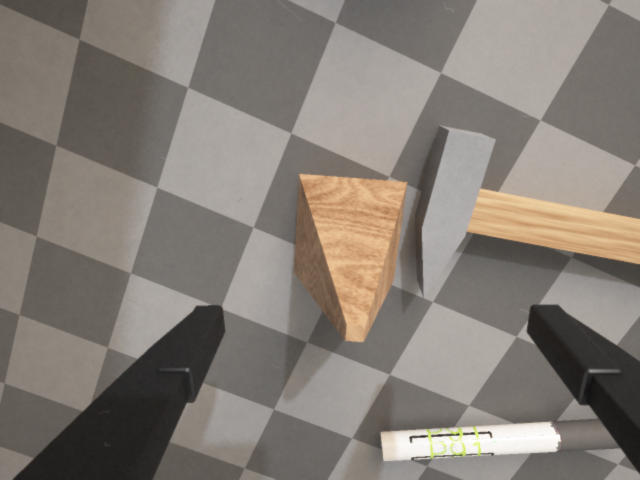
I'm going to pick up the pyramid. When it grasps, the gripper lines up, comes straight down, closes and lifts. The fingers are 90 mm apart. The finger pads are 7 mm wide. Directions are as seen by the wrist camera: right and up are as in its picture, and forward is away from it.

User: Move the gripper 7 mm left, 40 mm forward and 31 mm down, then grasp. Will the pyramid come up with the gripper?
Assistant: No.

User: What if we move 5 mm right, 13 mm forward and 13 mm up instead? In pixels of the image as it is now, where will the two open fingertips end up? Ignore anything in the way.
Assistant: [248, 273] and [525, 271]

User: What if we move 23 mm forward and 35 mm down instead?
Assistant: [238, 407] and [496, 408]
